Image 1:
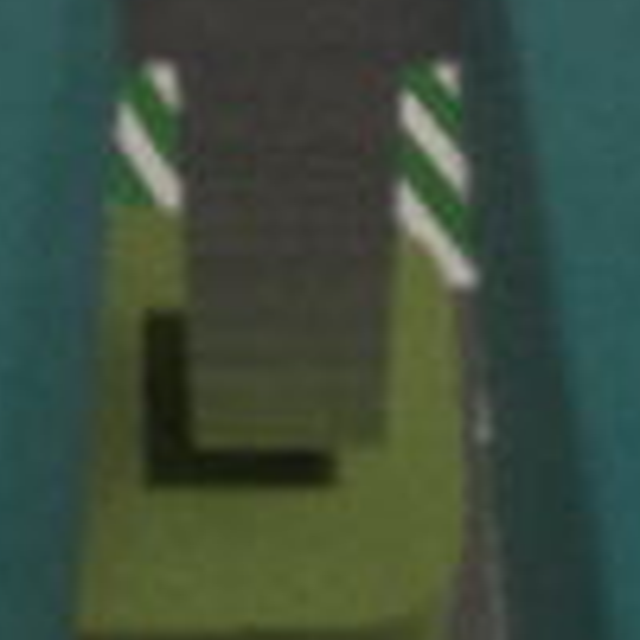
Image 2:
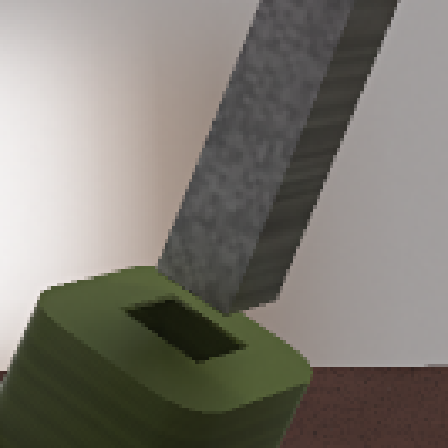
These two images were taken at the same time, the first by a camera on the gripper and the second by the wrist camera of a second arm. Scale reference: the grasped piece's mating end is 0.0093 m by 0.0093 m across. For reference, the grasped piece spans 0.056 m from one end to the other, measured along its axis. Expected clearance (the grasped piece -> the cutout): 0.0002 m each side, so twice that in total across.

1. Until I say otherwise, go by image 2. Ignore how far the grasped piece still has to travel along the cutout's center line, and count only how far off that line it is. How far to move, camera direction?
2.2 mm toward the camera.
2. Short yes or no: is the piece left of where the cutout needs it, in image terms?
No
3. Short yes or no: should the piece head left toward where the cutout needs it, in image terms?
Yes
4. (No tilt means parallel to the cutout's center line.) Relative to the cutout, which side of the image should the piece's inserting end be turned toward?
Left
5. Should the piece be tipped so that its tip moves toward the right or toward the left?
Its tip should move toward the left.
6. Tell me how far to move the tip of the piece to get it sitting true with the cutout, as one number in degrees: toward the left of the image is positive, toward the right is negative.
2.7°
